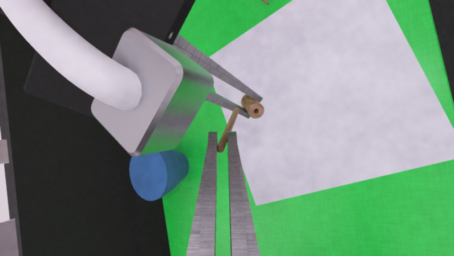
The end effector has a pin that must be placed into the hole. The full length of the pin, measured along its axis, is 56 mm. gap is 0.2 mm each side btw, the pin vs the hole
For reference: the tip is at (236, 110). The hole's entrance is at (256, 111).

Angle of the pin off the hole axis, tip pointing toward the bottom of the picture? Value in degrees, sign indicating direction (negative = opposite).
-1

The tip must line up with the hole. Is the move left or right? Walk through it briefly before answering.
Tip at (236, 110), hole at (256, 111)
Gap along the axis ≈ 29.9 mm
Pushed straight in, it lands at (230, 98)
Its miss has a component of 26.1 px left
Scale that way ≈ 1.14 px/mm
Offset = 26.1 / 1.14 = 22.9 mm
Answer: right

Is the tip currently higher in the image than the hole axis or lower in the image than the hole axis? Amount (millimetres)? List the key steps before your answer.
Tip at (236, 110), hole at (256, 111)
Gap along the axis ≈ 29.9 mm
Pushed straight in, it lands at (230, 98)
Its miss has a component of 13.9 px toward the top of the picture
Scale that way ≈ 1.11 px/mm
Offset = 13.9 / 1.11 = 12.5 mm
Answer: 12.5 mm higher

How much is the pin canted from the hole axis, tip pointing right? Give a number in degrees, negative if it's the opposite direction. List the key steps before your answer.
Tip at (236, 110)
50 mm back along its center line: (222, 143)
If it were straight, that would be at (252, 142)
The difference has a component of 29.1 px left
At about 1.88 px/mm, that's 29.1 / 1.88 = 15.5 mm
Its tail end leans asin(15.5 / 50) = 18° that way, so its tip points right
Answer: 18
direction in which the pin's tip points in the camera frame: [0.19, -0.42, 0.89]
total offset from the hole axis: 26.0 mm
